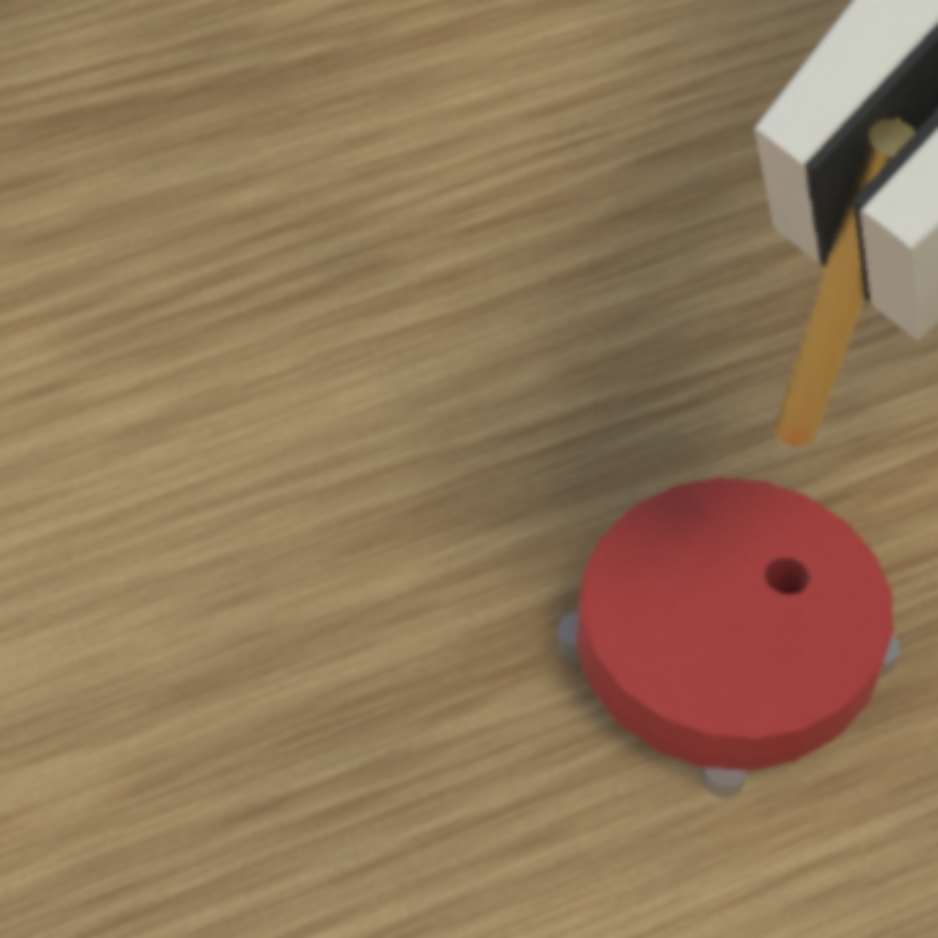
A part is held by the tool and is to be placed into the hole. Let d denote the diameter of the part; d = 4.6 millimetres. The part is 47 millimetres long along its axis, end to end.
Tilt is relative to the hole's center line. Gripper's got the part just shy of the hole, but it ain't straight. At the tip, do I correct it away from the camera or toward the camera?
Toward
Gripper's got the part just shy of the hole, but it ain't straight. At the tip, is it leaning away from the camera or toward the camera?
Away
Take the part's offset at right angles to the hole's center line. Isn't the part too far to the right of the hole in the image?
No
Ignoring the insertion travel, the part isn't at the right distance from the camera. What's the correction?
Move it farther from the camera.
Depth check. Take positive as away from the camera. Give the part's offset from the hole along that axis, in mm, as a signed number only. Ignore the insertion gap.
-0.9
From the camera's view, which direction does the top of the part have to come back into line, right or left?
Left
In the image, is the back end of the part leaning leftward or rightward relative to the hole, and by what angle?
Rightward, 3.2°
